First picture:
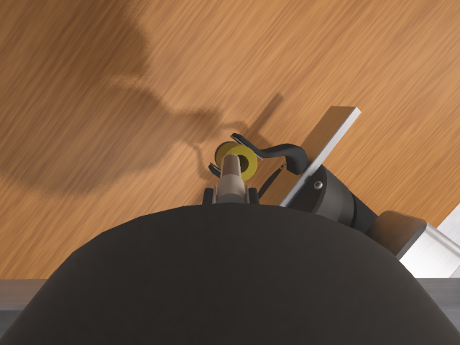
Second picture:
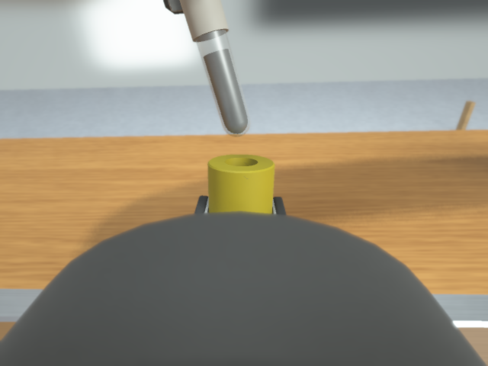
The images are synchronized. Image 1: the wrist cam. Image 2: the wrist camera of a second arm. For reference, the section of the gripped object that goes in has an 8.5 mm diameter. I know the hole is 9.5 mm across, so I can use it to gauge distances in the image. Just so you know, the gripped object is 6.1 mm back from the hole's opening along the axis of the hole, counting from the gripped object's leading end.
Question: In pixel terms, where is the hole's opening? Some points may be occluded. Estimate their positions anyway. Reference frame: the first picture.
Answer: (239, 164)
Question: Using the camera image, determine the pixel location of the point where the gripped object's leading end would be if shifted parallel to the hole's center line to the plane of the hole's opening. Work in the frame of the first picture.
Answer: (228, 156)
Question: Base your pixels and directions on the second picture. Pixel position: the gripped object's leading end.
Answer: (240, 135)
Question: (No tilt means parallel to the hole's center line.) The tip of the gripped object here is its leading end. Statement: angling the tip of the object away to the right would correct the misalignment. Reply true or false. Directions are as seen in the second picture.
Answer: false
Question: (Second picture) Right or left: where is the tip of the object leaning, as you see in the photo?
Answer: right
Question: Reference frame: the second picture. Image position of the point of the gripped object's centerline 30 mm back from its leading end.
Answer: (208, 27)
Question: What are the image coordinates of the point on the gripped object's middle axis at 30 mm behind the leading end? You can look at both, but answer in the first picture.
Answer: (230, 188)
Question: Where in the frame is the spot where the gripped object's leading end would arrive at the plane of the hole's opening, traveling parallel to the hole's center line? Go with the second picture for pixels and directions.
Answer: (239, 155)
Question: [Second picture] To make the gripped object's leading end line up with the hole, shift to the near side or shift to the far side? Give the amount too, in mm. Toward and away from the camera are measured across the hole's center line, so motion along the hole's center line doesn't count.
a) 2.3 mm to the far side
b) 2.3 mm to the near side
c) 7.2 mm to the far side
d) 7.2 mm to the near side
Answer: d
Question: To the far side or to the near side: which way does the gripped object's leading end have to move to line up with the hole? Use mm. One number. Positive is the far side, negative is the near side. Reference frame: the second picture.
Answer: -7.2
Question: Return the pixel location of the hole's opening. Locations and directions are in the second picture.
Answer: (241, 161)
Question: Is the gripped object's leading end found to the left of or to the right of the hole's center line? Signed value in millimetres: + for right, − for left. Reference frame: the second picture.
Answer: -0.4
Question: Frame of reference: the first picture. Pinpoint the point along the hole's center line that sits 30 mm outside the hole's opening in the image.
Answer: (256, 176)
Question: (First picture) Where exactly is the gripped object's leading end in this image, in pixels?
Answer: (230, 158)
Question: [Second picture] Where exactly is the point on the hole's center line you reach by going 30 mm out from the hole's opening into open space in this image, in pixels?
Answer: (243, 44)
